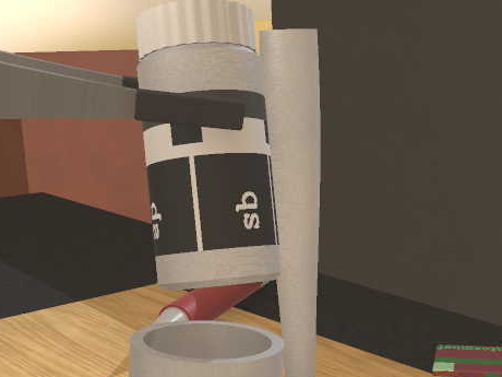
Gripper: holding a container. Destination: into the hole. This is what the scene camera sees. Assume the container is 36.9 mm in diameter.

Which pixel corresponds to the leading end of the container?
(220, 284)
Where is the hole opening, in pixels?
(208, 340)
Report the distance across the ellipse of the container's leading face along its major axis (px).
110
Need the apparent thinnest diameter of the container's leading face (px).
2
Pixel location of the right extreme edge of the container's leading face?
(275, 279)
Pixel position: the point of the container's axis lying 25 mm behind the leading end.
(212, 201)
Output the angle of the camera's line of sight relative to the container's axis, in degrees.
89.0
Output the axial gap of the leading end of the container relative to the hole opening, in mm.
16.0
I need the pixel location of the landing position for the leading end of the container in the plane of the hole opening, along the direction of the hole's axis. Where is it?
(218, 336)
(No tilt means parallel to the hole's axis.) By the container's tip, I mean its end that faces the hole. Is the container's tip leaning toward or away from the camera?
It's leaning toward the camera.
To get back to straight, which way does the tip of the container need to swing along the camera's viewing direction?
Away from the camera
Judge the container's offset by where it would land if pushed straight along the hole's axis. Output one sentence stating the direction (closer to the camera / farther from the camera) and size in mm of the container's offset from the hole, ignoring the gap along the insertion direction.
The container is 4.0 mm farther from the camera.
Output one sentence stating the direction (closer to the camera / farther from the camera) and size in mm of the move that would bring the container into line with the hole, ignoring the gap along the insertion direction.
Move it 4.0 mm closer to the camera.
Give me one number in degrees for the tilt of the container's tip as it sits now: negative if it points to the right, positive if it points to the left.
-8.2°
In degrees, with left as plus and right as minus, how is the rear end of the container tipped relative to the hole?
+8.2°
